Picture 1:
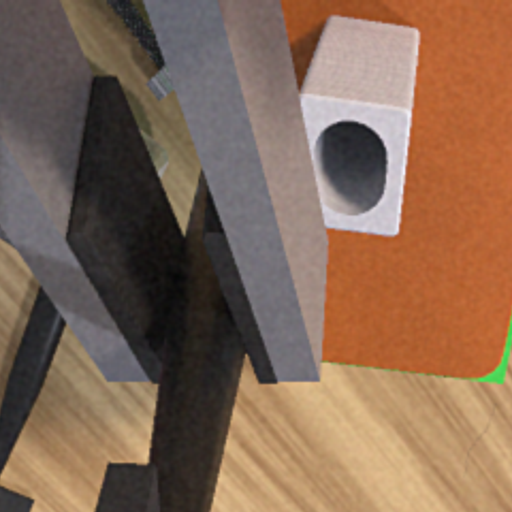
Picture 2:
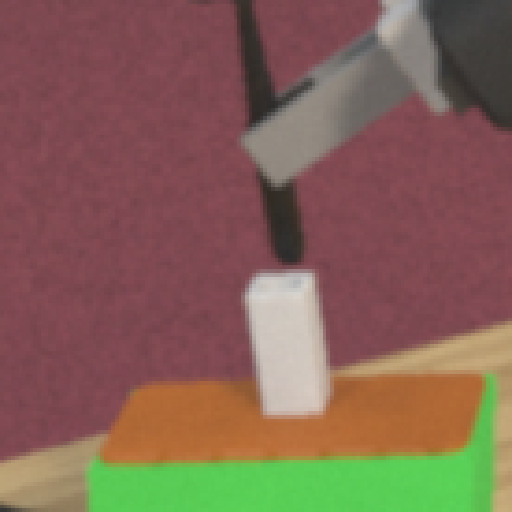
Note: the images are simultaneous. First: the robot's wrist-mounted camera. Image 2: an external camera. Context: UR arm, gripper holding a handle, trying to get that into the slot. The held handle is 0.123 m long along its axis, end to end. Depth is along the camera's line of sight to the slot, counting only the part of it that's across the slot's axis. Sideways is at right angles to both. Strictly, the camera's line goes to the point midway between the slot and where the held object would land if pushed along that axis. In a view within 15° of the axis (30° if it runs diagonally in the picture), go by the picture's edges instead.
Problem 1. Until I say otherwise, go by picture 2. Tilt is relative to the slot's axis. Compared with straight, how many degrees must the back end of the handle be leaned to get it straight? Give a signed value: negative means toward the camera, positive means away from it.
+5°
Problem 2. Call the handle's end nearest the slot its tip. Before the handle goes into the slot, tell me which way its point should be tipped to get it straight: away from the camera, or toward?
Toward
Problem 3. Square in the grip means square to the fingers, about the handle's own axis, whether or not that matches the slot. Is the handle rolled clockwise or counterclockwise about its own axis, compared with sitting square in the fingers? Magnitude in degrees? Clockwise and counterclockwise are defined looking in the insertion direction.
clockwise, 8°
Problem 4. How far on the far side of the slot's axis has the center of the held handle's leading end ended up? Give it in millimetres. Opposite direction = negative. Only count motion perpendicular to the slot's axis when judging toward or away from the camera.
13.3
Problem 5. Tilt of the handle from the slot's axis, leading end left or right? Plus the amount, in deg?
right, 1°
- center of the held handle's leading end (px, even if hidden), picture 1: [240, 151]
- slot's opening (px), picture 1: [349, 169]
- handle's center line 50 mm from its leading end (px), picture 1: [202, 362]
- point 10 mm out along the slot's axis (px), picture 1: [343, 200]
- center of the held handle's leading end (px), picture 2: [291, 261]
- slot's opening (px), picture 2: [279, 283]
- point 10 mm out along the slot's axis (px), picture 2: [274, 251]
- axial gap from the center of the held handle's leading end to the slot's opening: 0.4 mm
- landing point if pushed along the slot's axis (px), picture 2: [291, 263]
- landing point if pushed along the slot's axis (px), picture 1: [240, 150]
